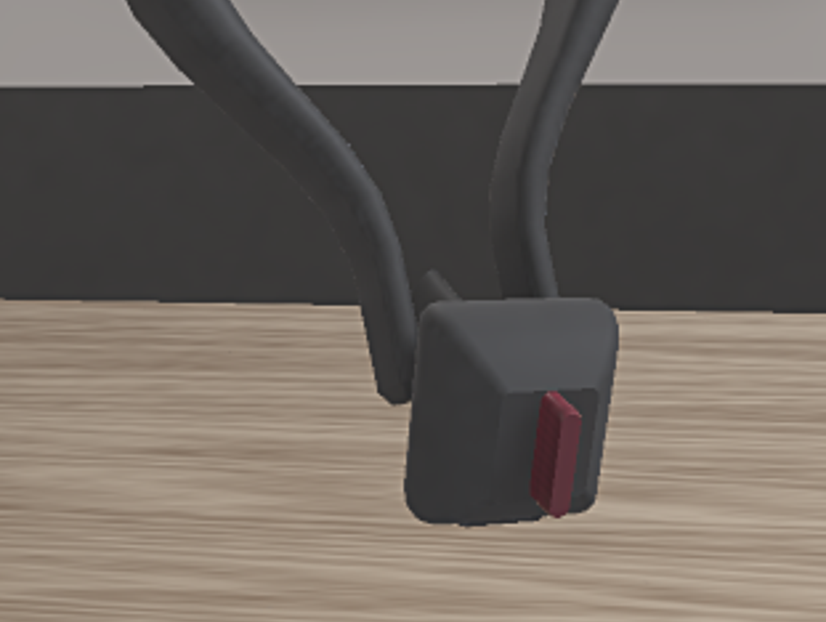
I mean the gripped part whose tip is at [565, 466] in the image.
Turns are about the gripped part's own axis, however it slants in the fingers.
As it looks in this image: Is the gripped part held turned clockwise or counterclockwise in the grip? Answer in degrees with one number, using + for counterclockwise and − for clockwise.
-7.4

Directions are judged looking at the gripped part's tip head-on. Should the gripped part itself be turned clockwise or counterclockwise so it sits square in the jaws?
counterclockwise

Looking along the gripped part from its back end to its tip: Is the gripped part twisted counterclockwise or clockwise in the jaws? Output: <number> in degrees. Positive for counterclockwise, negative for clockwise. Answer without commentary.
7.4
